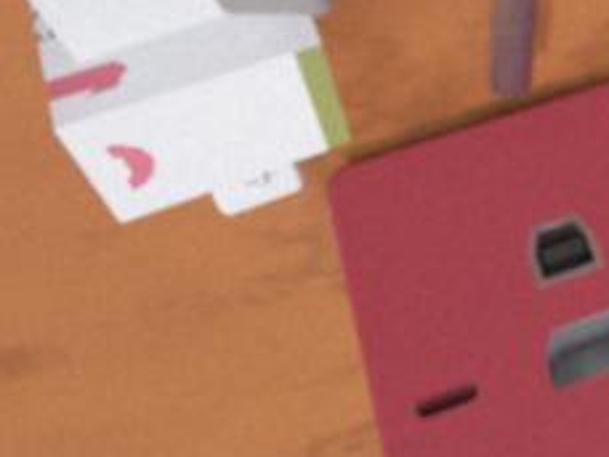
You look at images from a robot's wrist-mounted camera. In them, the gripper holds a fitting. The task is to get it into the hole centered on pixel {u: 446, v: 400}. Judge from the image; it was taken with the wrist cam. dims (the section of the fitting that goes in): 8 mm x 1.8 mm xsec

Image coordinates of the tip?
(262,194)

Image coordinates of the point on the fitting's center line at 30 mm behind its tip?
(174,9)

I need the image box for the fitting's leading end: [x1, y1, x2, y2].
[219, 173, 305, 216]

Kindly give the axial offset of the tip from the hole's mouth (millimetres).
62.0 mm

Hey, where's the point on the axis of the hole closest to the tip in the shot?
(337,232)

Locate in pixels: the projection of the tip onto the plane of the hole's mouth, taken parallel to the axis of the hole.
(394,372)

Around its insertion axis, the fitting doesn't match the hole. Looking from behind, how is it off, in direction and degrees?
Counter-clockwise by 6°

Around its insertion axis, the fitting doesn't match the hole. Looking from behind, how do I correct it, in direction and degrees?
Clockwise by 6°

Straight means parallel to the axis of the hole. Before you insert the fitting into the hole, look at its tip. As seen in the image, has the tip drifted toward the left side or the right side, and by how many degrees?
The left side, 4 degrees

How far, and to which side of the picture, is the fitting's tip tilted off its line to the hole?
4° to the left

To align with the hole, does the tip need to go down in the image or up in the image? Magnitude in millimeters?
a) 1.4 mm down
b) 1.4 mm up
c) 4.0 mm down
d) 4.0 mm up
c

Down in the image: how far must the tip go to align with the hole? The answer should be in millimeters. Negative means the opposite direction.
4.0

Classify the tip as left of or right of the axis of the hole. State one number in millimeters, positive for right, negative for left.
-8.1

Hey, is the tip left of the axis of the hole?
Yes

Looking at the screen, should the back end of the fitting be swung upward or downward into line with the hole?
downward

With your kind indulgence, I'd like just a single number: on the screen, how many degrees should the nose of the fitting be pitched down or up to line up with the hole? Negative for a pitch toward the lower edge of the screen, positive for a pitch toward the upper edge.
+4°
